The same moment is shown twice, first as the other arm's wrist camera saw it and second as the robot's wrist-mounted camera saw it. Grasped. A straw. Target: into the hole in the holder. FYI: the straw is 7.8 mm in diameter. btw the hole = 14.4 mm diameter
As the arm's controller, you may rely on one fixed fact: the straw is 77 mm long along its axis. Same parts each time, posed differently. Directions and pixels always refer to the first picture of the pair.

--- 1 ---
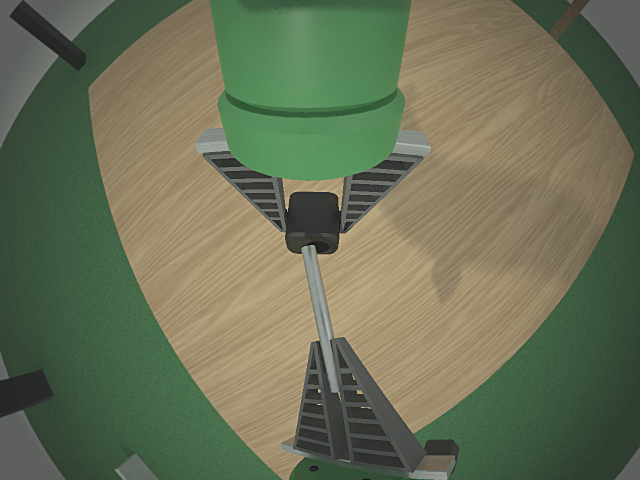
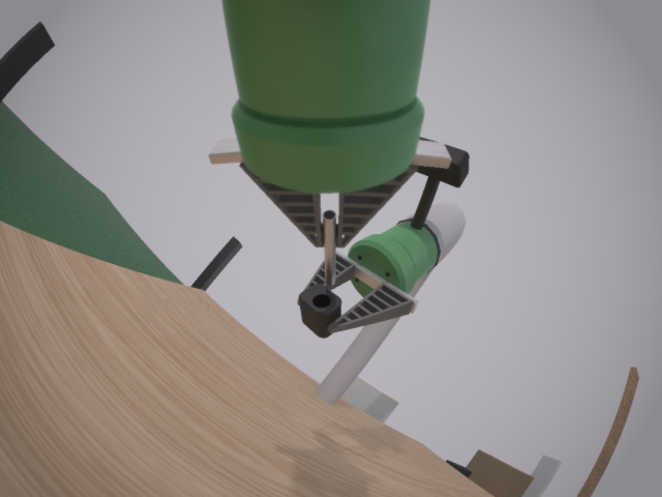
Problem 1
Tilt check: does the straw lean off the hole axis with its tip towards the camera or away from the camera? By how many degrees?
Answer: towards, 11.7°
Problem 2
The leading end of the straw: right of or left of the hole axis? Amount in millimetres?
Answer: left, 5.5 mm
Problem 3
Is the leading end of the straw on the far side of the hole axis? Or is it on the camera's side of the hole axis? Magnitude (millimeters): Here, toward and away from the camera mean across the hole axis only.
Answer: camera's side, 14.2 mm
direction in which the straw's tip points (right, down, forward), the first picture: [-0.20, -0.93, 0.30]
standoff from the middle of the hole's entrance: 8.2 mm

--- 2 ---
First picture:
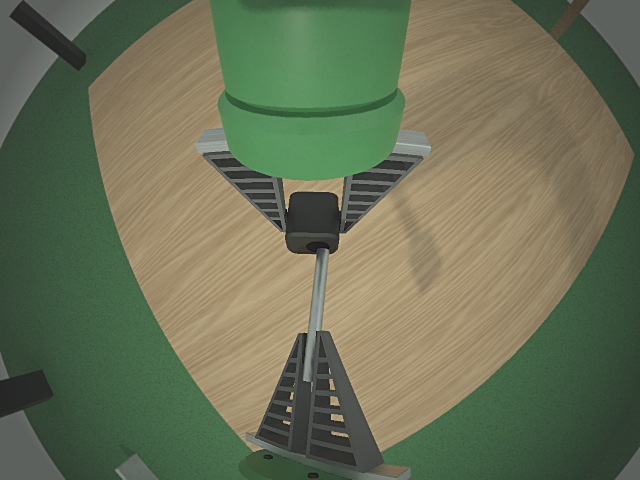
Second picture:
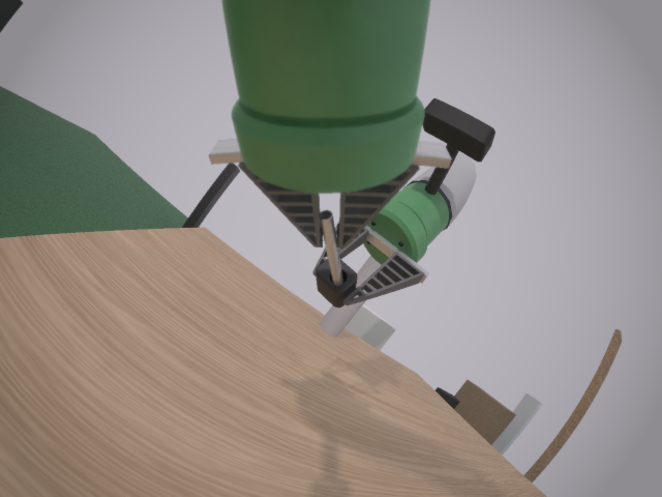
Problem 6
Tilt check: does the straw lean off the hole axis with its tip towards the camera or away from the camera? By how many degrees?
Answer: towards, 4.0°
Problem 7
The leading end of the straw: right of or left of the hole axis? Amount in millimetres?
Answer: right, 3.2 mm
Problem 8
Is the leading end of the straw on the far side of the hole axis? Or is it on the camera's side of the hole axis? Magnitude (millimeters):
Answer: far side, 3.5 mm
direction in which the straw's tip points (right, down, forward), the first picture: [0.10, -0.90, 0.43]
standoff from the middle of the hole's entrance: 0.6 mm
